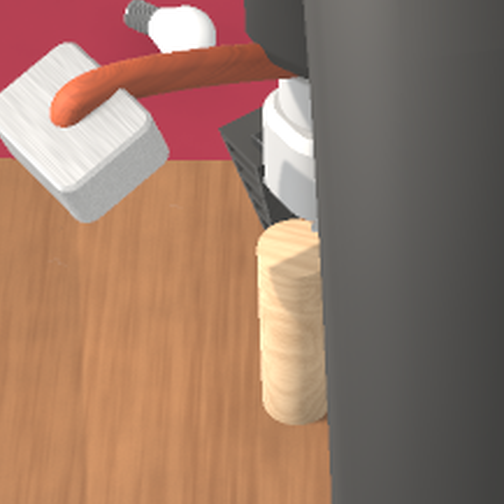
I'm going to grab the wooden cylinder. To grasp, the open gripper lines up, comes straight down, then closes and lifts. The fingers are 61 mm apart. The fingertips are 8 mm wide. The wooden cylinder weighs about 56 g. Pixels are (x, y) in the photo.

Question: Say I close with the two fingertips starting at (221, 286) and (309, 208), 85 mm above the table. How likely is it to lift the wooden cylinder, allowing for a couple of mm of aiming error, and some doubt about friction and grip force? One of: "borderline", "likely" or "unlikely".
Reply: unlikely
